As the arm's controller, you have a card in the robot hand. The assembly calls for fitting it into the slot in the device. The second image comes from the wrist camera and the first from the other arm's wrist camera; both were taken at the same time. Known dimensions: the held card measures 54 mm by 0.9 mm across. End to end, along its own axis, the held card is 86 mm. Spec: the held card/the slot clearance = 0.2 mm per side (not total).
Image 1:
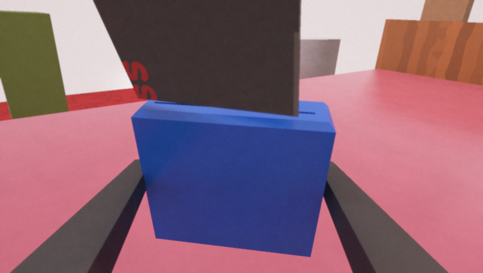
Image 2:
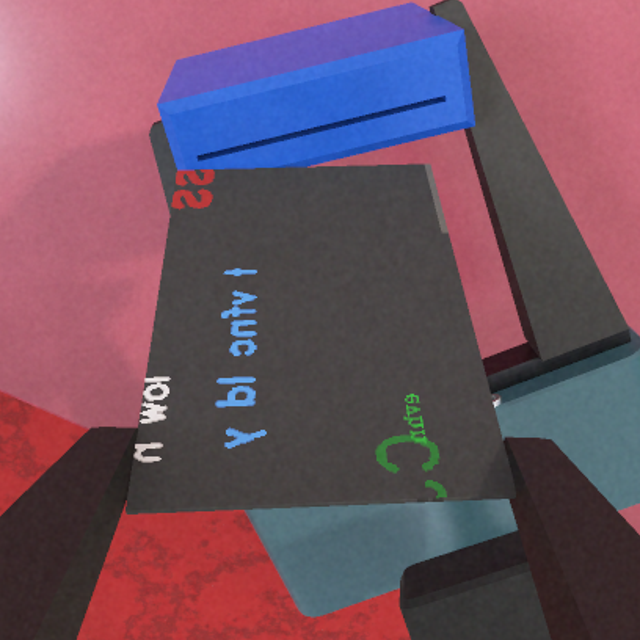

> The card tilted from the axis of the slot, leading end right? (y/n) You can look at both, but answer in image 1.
Yes

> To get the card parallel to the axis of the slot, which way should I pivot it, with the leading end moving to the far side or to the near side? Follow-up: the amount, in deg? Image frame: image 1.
14 degrees to the near side

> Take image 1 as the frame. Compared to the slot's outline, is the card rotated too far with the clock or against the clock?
with

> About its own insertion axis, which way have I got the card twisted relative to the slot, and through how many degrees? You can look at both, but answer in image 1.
Clockwise, through 11 degrees.

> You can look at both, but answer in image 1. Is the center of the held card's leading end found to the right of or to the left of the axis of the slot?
Left

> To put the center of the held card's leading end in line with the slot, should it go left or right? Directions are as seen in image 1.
Right

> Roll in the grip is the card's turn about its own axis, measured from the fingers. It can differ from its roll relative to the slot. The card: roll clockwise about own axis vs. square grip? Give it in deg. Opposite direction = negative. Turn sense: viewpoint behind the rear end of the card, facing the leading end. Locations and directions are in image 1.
-1

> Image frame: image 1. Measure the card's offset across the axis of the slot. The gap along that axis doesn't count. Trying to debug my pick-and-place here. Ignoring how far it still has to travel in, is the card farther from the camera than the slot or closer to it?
Closer

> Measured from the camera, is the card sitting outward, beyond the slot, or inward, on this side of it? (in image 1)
Inward
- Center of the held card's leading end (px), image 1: [211, 106]
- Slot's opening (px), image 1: [232, 107]
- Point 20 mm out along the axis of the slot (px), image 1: [231, 46]
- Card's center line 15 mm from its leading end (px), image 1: [201, 63]
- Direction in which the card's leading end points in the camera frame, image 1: [0.12, 0.70, 0.70]
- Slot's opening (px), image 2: [321, 128]
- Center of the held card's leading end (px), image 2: [304, 168]
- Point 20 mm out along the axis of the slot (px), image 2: [330, 153]
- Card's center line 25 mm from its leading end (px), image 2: [308, 238]
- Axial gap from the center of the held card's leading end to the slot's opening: 0.29 cm
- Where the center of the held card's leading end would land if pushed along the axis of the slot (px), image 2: [303, 164]
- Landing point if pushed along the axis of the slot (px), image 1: [211, 115]

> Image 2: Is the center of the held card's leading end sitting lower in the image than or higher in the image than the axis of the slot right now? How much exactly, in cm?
0.76 cm lower
